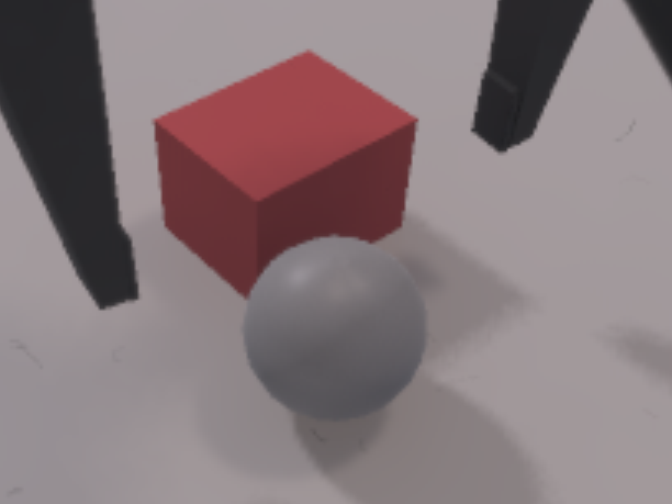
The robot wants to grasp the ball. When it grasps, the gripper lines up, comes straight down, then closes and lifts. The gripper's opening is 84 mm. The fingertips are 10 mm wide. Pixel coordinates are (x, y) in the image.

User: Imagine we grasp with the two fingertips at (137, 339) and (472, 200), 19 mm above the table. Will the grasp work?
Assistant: No
